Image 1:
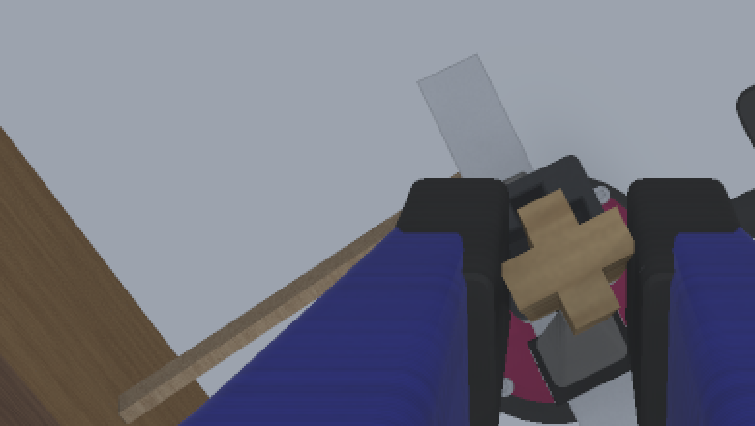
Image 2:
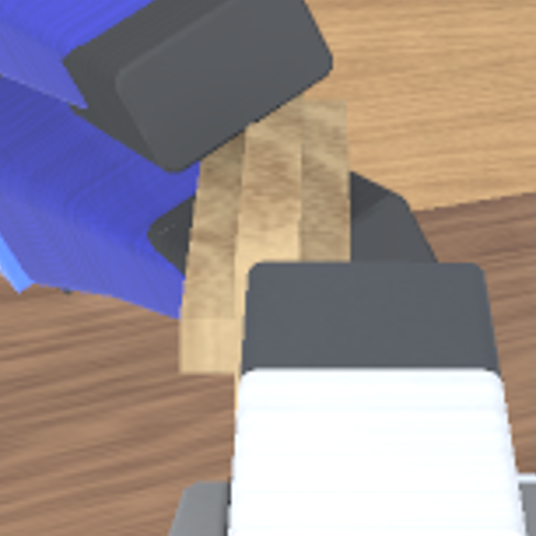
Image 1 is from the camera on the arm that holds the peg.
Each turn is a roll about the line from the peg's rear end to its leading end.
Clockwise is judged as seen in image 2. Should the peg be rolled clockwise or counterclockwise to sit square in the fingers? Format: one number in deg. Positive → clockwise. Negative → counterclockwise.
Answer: -27
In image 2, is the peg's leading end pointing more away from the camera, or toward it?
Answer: Toward
